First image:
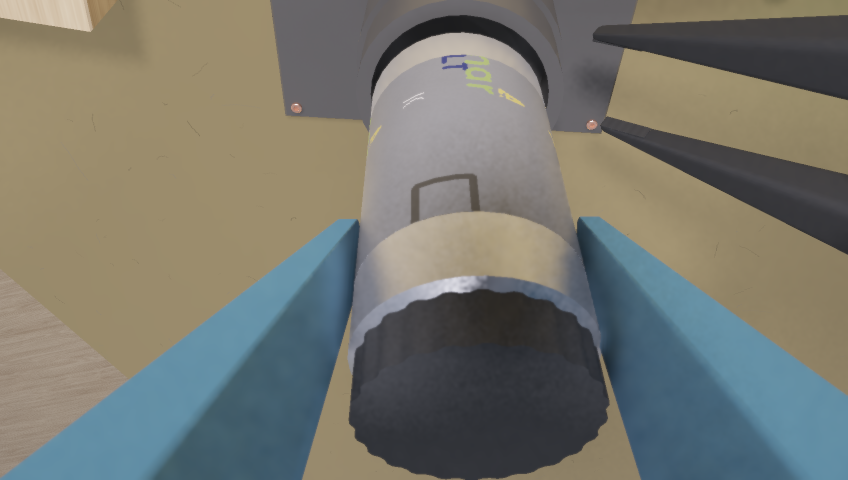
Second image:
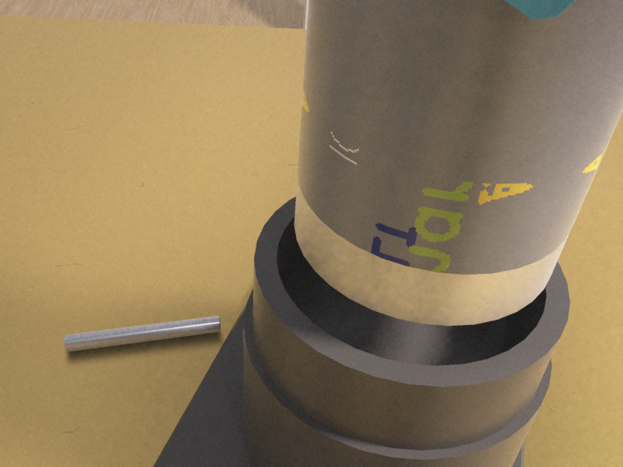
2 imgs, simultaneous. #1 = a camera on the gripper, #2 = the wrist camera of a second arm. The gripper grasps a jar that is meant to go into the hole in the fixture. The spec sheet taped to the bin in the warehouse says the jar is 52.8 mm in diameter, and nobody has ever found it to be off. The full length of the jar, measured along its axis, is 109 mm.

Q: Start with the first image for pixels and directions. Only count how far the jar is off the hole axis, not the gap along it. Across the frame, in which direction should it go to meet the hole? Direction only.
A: right
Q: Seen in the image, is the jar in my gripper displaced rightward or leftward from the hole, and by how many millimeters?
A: Leftward, 1 mm
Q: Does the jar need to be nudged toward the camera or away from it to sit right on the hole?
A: Away from it
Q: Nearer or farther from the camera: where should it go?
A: farther
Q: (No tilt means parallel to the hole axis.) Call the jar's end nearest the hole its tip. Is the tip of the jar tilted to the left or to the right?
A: The tip is tilted to the left.
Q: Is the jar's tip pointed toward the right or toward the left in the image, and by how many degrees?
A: Toward the left, 3°
